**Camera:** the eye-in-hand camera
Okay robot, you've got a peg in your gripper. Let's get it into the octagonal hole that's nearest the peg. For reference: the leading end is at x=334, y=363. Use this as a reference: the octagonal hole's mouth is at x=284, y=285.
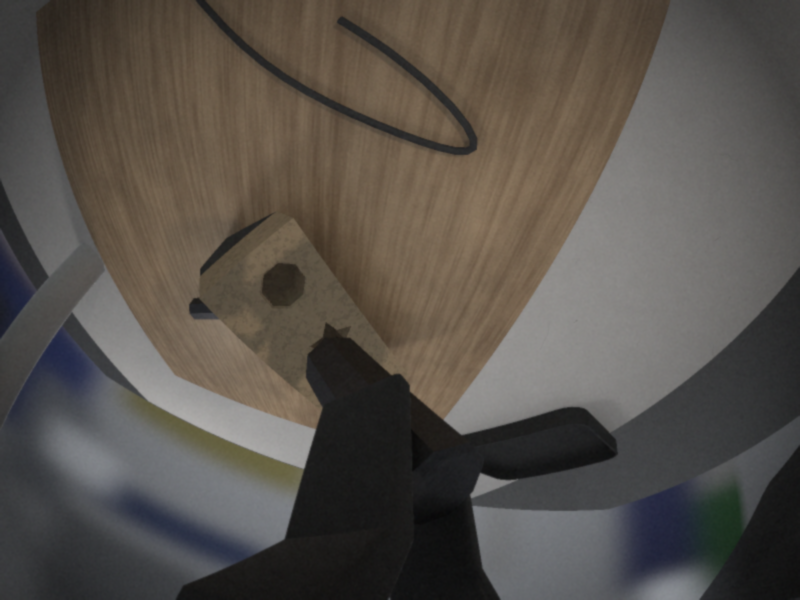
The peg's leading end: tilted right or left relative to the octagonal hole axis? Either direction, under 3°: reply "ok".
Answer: right
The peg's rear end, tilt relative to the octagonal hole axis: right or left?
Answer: left
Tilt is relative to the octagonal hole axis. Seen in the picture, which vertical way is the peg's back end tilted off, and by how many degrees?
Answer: Up, 7°
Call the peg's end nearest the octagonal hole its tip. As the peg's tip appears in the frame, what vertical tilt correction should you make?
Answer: Tip tilted up
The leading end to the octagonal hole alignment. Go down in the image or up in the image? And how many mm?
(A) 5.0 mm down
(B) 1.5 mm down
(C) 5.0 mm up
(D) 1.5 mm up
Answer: C
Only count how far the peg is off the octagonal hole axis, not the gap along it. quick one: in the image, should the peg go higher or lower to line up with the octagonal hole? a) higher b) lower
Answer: a
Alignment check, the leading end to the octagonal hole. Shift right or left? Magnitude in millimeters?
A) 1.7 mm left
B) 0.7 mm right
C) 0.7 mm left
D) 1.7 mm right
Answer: D
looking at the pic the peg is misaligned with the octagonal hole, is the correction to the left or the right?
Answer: to the right
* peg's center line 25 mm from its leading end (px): x=366, y=404
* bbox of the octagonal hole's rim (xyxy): [262, 263, 305, 306]
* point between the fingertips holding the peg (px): x=396, y=429
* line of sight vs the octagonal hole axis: 22°
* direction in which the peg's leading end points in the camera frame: [-0.48, -0.22, 0.85]
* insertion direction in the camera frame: [-0.55, -0.33, 0.77]
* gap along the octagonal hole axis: 64.1 mm
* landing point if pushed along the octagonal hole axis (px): x=282, y=296
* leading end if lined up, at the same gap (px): x=337, y=348
